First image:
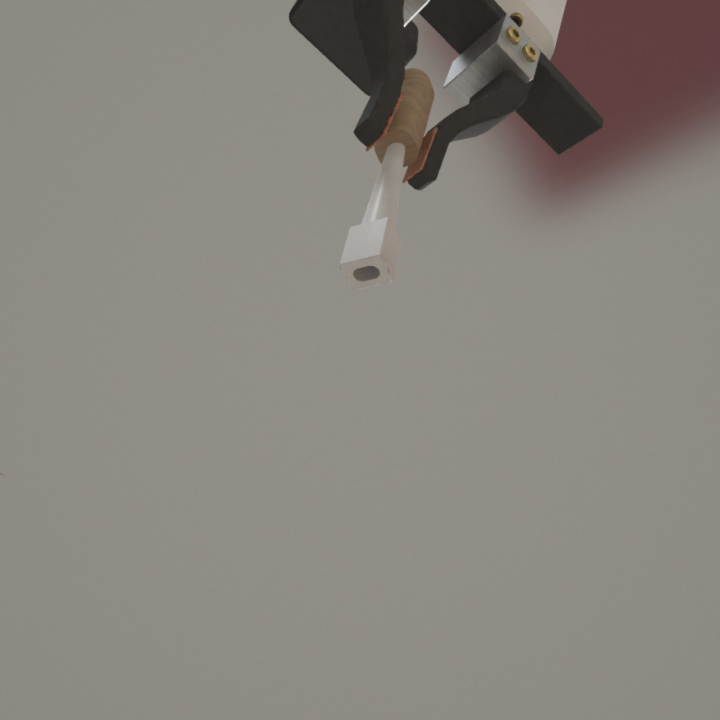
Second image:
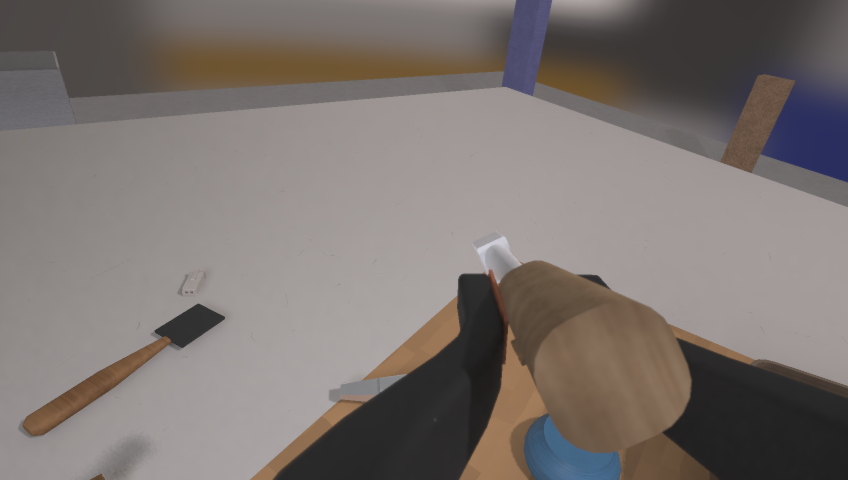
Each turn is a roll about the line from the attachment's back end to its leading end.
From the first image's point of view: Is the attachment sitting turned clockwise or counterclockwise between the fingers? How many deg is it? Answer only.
clockwise, 26 degrees
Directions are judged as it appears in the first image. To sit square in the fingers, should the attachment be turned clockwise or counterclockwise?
counterclockwise
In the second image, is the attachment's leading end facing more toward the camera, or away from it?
away
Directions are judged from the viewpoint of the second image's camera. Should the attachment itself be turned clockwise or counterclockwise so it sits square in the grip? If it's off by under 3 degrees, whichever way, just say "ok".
clockwise
